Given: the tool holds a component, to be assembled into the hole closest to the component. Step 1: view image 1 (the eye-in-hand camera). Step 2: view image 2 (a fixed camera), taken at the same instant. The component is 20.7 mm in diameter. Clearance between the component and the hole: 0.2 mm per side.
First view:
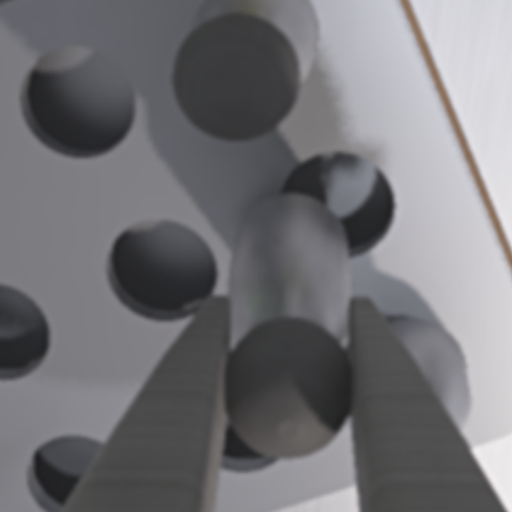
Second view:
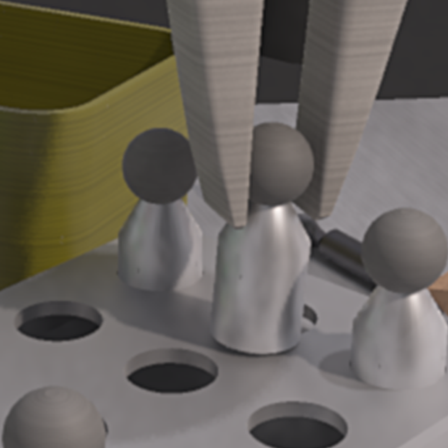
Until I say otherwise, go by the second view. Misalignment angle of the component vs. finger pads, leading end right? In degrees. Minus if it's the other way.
0
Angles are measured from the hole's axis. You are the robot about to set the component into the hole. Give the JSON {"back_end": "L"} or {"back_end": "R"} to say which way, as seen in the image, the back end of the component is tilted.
{"back_end": "R"}
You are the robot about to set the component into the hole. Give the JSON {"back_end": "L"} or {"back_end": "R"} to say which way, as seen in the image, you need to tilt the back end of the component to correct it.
{"back_end": "L"}
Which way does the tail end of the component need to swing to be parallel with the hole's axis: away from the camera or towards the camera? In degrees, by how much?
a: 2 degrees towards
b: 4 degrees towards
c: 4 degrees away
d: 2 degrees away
a
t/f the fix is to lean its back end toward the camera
true
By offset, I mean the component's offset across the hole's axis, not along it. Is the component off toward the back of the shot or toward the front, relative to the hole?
Toward the front
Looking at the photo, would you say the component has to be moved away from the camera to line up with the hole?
Yes
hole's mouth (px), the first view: (337, 206)
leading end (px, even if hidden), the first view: (290, 245)
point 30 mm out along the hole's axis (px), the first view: (332, 290)
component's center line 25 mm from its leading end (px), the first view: (289, 319)
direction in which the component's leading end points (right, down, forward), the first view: [-0.01, -0.25, 0.97]
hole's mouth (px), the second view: (272, 316)
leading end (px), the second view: (254, 334)
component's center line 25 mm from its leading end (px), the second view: (264, 234)
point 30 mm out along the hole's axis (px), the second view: (275, 199)
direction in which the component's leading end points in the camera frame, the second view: [-0.04, 0.92, 0.40]
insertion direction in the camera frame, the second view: [0.02, 0.91, 0.42]
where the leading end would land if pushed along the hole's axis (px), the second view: (254, 337)
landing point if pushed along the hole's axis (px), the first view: (290, 243)
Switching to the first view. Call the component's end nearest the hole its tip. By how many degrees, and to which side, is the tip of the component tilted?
4° to the left
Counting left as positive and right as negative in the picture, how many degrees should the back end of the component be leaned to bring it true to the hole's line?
4°
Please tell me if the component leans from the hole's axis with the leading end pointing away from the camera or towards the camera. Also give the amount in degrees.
0 degrees
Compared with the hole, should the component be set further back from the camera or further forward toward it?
Further forward
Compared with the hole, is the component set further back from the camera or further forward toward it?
Further back
